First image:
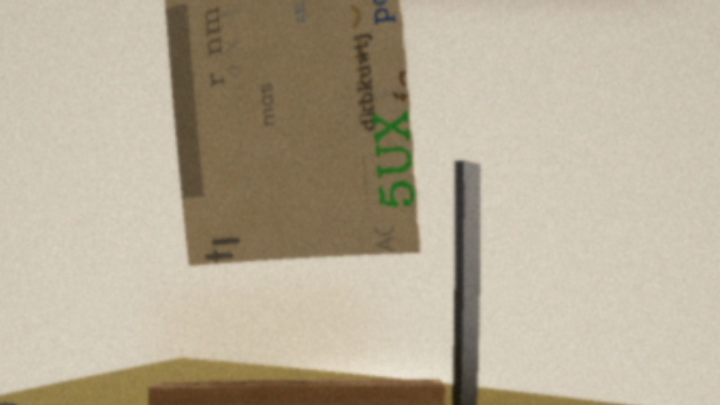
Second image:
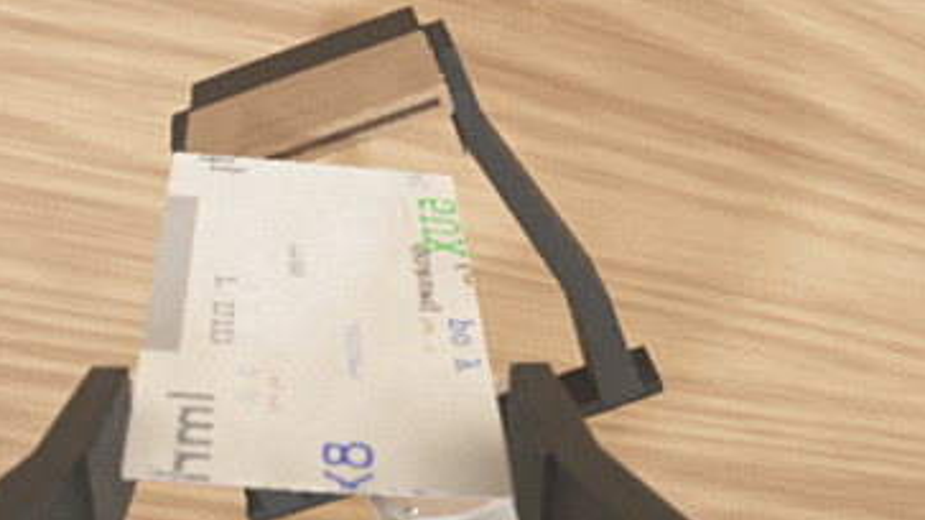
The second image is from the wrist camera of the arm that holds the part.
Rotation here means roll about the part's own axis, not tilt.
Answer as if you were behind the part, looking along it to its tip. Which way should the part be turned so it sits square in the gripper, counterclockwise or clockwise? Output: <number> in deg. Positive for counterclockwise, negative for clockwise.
7
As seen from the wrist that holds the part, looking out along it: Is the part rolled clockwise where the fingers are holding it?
yes
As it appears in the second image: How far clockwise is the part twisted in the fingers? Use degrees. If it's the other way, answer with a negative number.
7
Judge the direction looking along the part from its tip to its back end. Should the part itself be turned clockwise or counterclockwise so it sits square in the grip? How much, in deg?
clockwise, 7°
